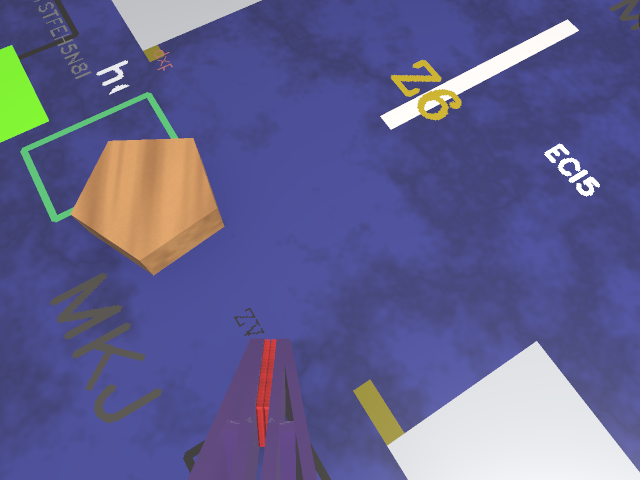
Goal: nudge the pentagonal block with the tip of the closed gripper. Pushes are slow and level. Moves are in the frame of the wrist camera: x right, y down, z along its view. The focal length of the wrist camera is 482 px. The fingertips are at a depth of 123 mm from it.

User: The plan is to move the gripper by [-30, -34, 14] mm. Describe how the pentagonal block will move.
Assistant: It slides along with almost no turn.

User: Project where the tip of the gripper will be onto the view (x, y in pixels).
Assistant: [172, 225]

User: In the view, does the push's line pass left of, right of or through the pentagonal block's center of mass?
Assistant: Through it

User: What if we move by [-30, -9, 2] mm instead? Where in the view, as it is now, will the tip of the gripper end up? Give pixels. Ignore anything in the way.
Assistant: [157, 320]

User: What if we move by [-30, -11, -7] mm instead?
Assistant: [145, 317]
